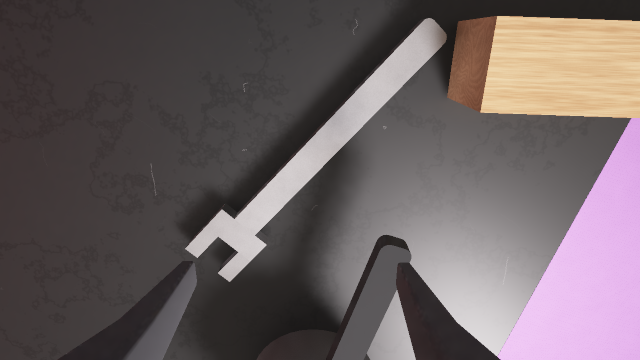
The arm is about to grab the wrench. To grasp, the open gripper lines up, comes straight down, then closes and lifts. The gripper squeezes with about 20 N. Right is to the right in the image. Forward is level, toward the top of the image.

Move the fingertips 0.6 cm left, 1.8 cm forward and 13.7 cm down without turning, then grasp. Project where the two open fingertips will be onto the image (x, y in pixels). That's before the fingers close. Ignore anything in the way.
[243, 144] and [356, 144]

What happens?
It swings in the fingers, since they grip too far from its center of mass.
